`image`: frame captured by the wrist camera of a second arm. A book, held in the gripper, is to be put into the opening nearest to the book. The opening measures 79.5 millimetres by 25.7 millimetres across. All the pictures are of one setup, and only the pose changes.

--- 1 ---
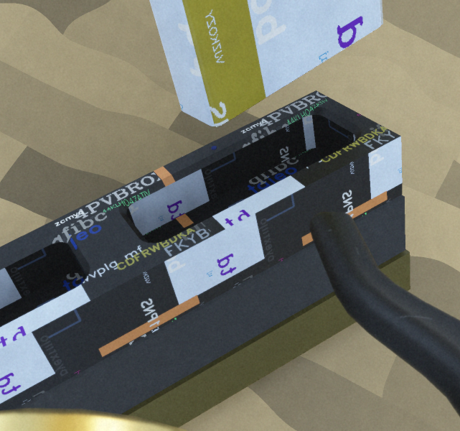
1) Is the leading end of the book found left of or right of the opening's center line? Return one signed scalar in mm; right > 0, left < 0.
20

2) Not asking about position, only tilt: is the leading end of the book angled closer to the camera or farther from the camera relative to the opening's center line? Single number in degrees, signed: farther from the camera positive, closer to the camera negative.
0.6

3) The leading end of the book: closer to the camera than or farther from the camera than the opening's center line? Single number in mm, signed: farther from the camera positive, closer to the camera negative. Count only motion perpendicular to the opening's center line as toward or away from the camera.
27

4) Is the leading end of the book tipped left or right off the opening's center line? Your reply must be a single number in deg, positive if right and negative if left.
1.1
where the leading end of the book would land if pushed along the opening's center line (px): (290, 115)

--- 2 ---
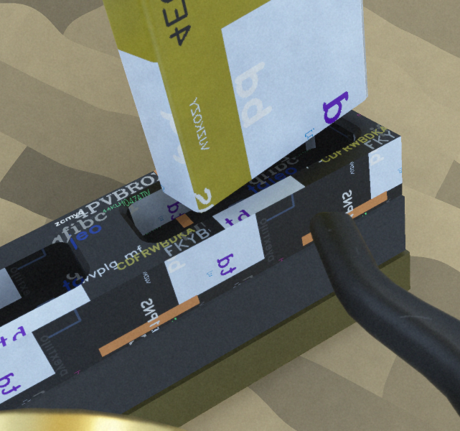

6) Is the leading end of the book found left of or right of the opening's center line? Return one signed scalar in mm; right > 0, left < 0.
10

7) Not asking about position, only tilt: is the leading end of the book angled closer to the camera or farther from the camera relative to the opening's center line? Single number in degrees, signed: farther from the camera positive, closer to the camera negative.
0.0

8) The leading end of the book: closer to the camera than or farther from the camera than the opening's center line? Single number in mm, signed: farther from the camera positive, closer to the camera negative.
3

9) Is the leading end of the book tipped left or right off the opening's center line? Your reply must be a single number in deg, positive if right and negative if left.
0.0
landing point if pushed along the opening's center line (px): (269, 158)

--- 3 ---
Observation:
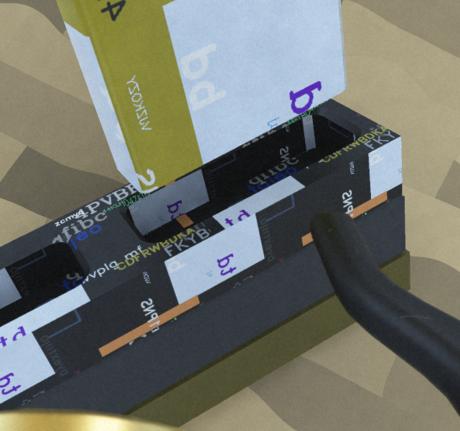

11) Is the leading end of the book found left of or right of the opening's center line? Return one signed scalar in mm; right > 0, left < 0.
0

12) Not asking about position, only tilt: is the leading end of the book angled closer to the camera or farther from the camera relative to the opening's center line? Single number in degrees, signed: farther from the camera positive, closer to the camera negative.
0.0

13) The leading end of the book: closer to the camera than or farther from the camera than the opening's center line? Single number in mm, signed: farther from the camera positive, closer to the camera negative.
0

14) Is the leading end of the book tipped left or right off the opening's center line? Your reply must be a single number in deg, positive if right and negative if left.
0.0
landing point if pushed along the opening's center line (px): (240, 169)

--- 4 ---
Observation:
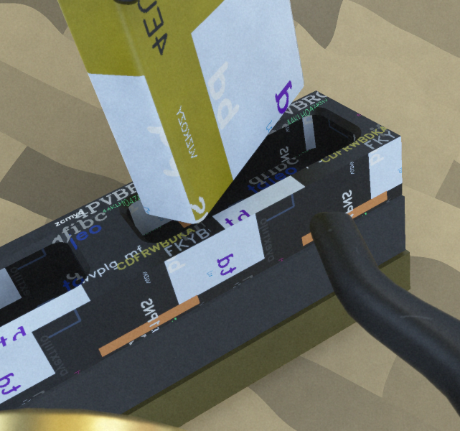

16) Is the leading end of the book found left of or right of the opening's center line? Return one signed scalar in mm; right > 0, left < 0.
-2

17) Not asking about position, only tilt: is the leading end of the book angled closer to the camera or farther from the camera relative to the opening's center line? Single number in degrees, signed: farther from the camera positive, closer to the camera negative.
1.1

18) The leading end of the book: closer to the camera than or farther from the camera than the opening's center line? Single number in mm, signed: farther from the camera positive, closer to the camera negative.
4

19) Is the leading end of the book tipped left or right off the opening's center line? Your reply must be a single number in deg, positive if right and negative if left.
2.6
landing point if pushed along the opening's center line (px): (234, 164)

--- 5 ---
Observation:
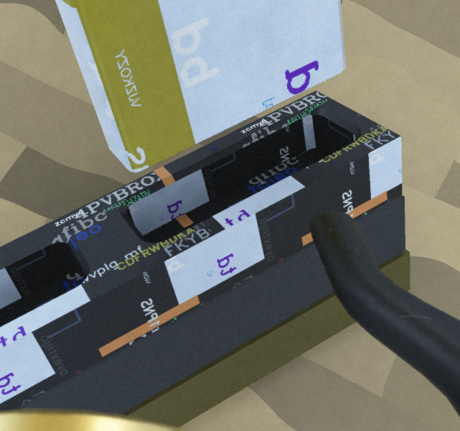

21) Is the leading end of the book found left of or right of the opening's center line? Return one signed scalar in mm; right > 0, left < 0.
0

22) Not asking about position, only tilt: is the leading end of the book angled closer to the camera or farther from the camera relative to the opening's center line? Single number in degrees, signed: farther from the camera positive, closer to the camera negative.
0.0

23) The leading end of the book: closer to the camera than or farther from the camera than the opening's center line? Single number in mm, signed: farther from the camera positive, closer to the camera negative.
0

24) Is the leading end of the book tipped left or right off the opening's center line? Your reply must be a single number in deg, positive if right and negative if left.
0.0
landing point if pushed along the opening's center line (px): (239, 169)

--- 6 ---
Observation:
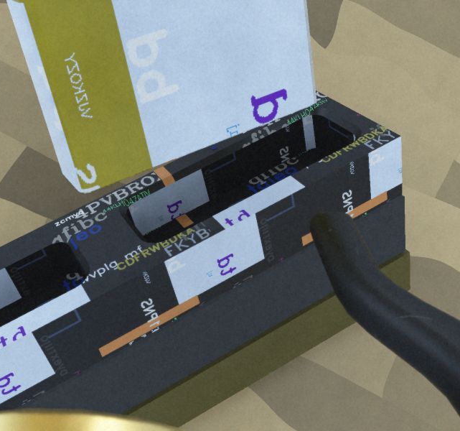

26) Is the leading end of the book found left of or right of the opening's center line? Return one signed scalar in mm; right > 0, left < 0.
-13

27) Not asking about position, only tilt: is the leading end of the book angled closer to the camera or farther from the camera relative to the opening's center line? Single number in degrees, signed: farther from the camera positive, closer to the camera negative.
-9.5

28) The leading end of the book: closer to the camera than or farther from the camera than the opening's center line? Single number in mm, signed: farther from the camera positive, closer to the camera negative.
-15

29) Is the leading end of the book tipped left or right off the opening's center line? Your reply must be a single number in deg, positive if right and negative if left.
-2.4
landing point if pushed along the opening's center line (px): (208, 204)
